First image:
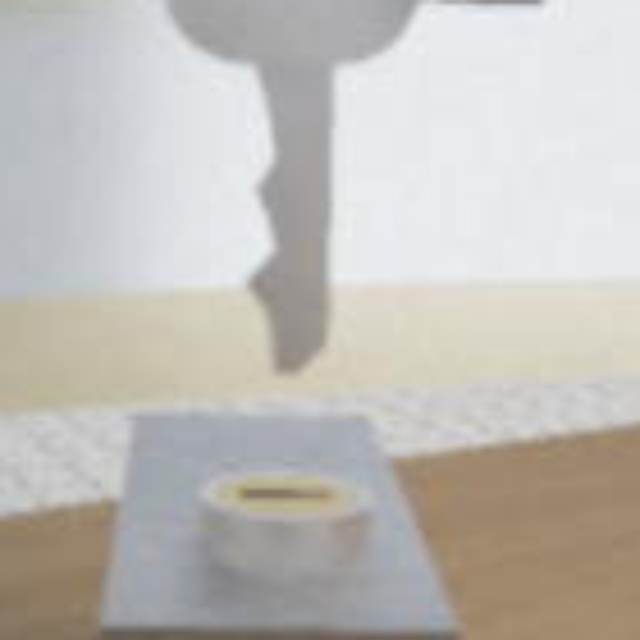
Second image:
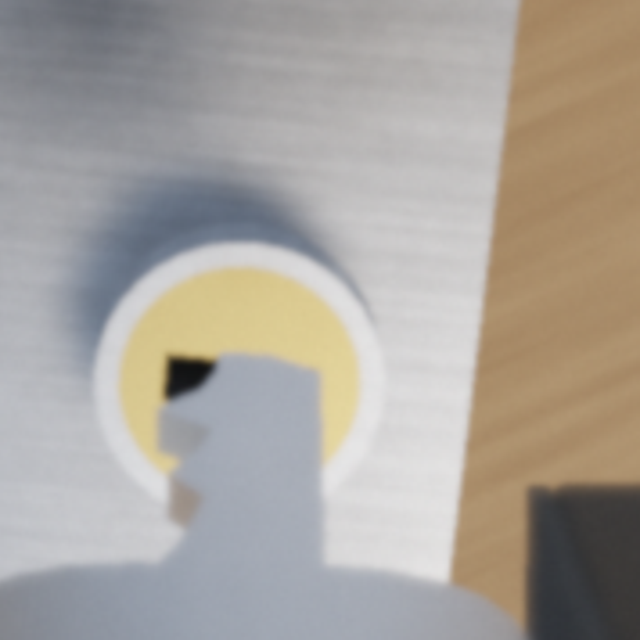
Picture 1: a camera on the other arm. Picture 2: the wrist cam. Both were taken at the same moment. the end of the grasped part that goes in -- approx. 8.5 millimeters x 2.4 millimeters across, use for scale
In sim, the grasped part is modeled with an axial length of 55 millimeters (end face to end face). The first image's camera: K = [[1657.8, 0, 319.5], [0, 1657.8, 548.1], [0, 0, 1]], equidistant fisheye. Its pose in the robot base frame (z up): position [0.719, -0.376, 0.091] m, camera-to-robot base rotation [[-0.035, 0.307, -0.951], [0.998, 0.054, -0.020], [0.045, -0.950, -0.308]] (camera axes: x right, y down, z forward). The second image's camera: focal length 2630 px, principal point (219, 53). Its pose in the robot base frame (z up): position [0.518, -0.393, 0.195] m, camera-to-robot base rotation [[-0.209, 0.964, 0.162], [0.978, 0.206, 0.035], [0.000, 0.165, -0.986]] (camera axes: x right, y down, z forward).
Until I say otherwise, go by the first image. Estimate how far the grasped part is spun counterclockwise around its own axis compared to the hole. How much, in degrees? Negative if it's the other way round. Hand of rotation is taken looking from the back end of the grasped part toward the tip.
6
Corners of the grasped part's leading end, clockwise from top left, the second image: (220, 352), (266, 353), (266, 394), (220, 394)
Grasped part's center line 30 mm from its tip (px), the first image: (290, 68)
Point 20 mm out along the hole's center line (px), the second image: (242, 496)
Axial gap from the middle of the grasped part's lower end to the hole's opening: 11.6 mm
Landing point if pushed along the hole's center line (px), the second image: (241, 317)

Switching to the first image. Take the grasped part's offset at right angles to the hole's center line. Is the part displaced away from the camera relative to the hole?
Yes

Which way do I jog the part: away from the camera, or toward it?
toward
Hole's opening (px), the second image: (239, 384)
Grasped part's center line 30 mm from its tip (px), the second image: (228, 597)
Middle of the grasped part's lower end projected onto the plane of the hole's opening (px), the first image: (280, 483)

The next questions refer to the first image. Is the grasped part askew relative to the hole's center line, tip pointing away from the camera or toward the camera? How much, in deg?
Away, 3 degrees

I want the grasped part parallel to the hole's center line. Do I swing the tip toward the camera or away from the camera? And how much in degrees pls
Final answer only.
Toward, 3 degrees
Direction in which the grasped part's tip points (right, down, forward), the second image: [0.03, -0.20, 0.98]
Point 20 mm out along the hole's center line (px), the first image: (293, 294)

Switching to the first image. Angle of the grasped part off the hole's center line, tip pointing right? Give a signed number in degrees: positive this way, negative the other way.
1
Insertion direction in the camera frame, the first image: [-0.04, 0.95, 0.31]
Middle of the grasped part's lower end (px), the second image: (243, 373)
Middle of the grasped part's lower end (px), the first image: (284, 371)
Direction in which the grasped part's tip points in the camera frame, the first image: [-0.02, 0.94, 0.35]
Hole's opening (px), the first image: (285, 494)

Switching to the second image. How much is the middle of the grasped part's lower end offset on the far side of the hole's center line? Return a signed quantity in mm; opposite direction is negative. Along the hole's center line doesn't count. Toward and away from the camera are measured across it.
-4.1

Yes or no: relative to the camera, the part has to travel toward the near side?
No
